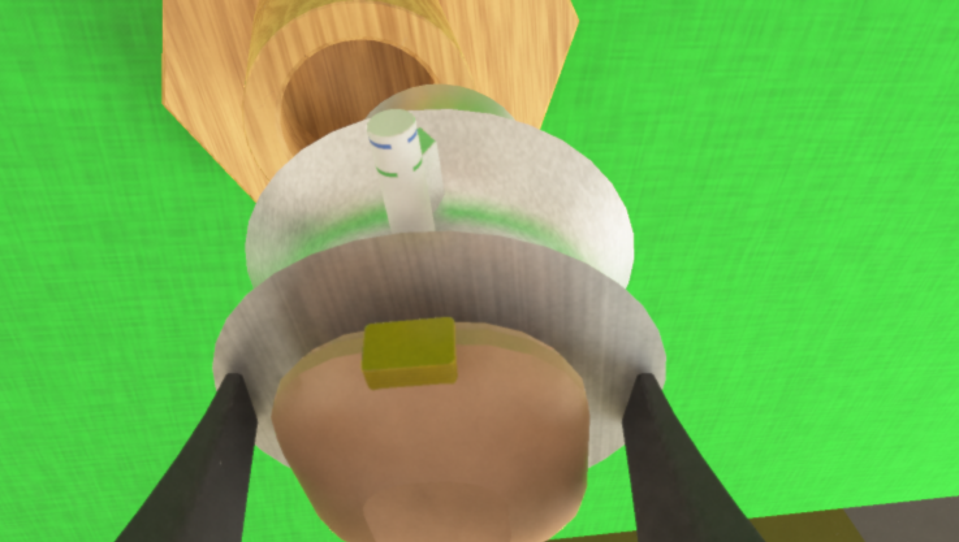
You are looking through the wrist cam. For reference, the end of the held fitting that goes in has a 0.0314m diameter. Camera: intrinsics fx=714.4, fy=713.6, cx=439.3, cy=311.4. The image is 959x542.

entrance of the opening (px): (363, 123)
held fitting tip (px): (439, 158)
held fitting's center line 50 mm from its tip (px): (439, 382)
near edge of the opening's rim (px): (342, 43)
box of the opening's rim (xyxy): [280, 41, 443, 193]
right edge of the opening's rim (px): (442, 105)
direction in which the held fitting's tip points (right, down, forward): [0.00, -0.74, 0.67]
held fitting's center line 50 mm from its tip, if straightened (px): (497, 348)
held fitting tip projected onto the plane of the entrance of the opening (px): (427, 117)
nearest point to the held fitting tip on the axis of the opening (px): (369, 165)
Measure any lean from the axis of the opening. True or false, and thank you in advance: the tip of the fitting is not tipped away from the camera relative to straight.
True
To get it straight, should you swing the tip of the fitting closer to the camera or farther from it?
farther
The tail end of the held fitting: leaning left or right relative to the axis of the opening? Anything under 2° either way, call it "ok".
left
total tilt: 11°
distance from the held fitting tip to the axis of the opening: 12.6 mm
